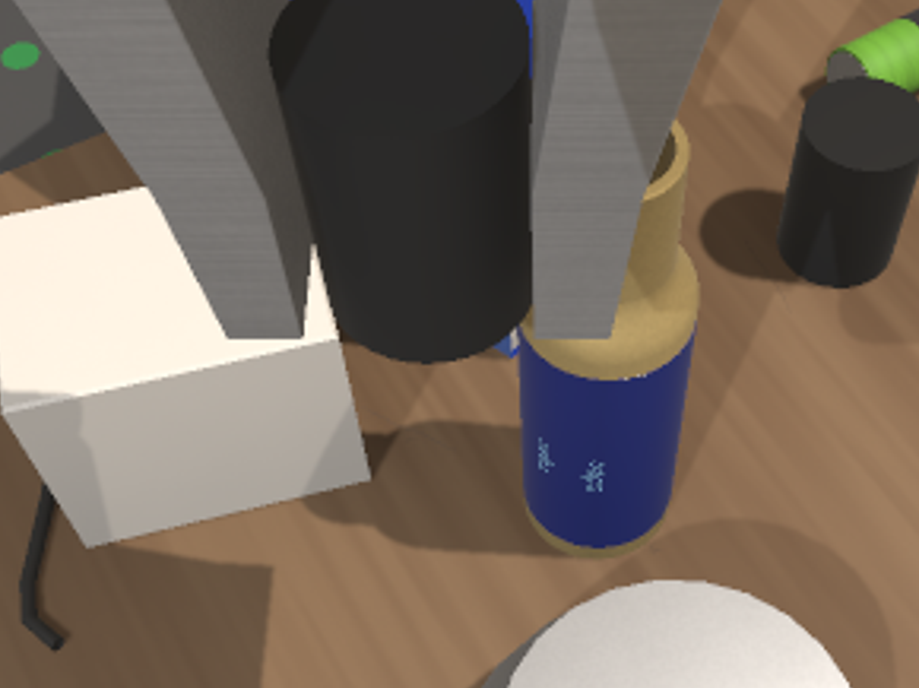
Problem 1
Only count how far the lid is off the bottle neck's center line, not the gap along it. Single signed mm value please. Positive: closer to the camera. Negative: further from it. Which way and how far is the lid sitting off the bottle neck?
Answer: 26.7
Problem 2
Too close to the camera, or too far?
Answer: Too close.
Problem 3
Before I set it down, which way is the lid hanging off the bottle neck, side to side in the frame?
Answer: Left
